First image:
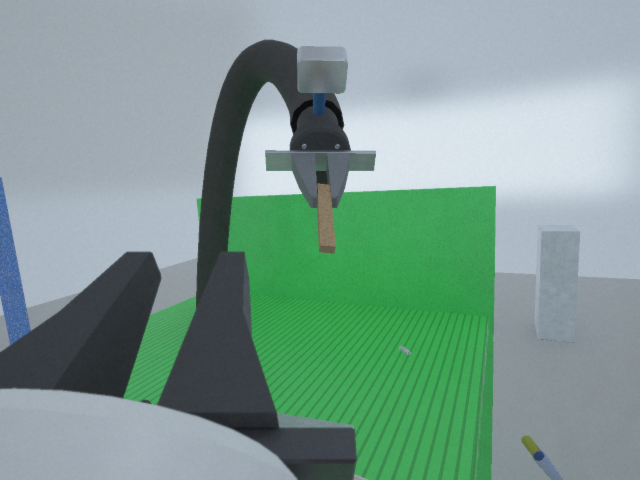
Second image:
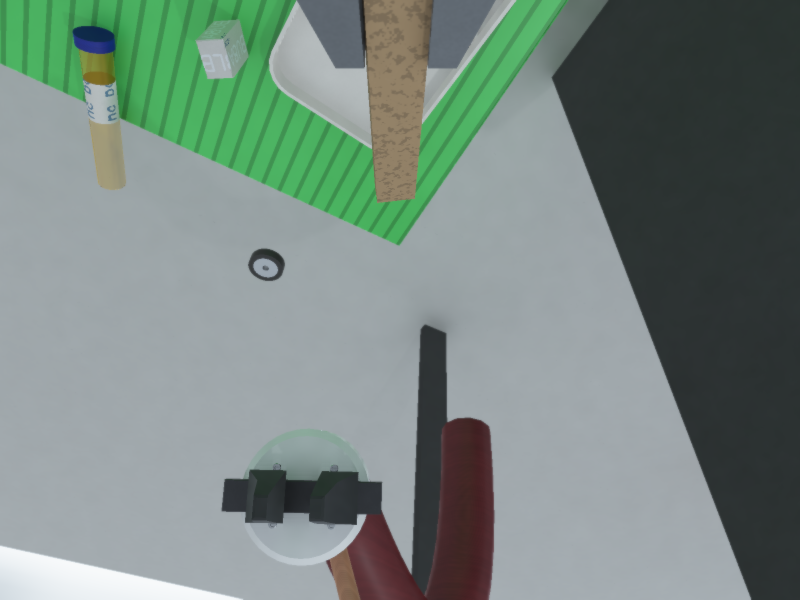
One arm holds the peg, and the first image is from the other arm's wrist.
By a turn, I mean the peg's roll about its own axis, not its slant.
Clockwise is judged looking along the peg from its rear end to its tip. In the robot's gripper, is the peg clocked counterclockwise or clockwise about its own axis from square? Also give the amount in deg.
7° counterclockwise
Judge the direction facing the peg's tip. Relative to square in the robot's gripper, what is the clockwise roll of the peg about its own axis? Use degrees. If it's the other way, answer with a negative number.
7
